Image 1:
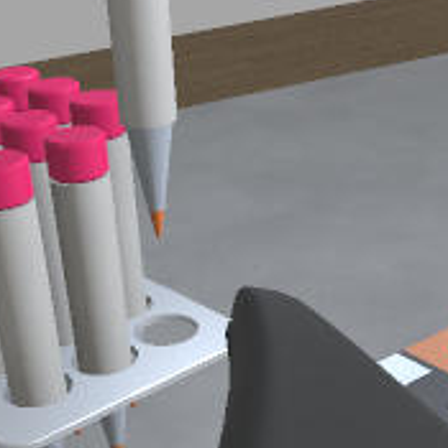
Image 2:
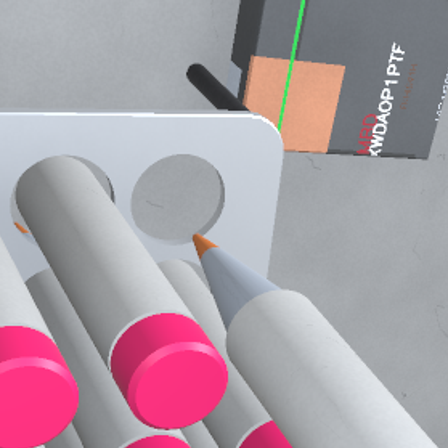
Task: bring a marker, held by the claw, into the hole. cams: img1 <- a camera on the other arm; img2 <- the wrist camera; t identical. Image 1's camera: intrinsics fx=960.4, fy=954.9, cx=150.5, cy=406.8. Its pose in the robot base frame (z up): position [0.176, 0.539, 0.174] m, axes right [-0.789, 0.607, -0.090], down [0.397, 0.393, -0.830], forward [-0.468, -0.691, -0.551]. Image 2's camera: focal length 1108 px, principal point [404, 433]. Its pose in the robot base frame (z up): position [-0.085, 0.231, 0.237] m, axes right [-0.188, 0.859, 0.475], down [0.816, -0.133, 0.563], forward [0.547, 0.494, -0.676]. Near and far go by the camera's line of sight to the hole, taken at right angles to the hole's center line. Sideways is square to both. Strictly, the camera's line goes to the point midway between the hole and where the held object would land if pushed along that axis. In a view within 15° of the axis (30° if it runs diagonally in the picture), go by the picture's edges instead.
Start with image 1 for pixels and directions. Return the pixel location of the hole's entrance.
[166, 329]
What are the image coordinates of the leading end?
[158, 236]
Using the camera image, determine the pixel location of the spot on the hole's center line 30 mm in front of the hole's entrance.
[158, 245]
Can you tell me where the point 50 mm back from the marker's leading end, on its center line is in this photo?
[144, 76]
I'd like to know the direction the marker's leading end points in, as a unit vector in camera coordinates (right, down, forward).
[0.09, 0.83, 0.55]
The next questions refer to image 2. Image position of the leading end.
[196, 237]
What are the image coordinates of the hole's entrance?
[178, 200]
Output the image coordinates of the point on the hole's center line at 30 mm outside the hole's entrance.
[229, 264]
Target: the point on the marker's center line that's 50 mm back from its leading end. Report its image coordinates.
[302, 372]
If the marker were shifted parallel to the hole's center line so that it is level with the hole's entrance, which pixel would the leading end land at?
[148, 176]
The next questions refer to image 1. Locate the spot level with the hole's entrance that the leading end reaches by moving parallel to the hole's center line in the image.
[166, 316]
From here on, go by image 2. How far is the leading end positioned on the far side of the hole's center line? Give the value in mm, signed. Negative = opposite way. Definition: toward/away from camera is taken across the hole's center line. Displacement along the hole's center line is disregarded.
-8.9
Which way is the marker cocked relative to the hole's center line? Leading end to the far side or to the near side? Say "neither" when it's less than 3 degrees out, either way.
neither
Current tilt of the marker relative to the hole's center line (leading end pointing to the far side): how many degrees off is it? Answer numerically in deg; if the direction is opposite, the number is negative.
0
